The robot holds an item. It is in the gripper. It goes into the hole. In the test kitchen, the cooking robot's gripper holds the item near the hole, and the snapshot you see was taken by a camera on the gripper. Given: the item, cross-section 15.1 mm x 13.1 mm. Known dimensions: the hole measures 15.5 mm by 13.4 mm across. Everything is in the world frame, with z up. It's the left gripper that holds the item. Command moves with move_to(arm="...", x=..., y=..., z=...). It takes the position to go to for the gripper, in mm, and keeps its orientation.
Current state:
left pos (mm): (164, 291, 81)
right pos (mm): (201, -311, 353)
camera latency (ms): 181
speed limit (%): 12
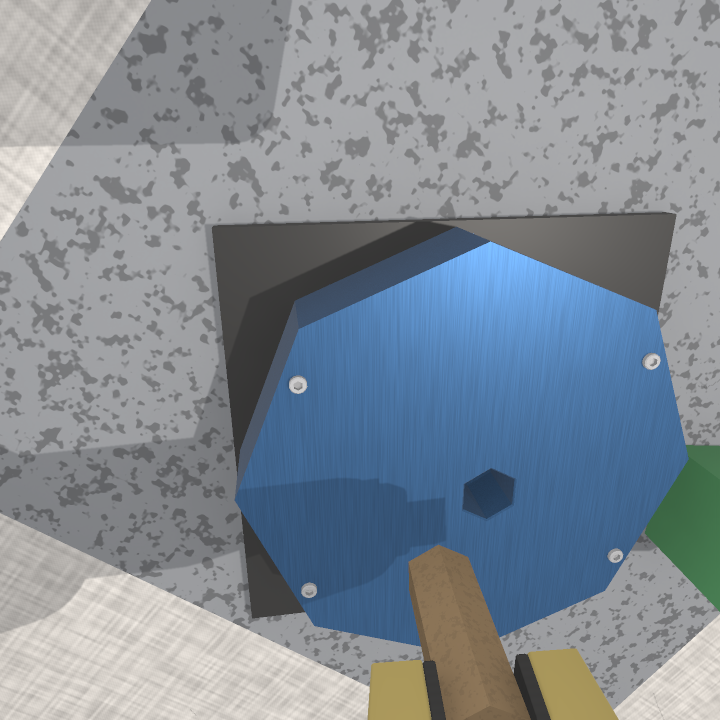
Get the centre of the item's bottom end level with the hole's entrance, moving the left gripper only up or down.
move_to(arm="left", x=164, y=291, z=58)
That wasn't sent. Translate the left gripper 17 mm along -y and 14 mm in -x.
move_to(arm="left", x=150, y=274, z=81)
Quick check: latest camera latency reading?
181 ms
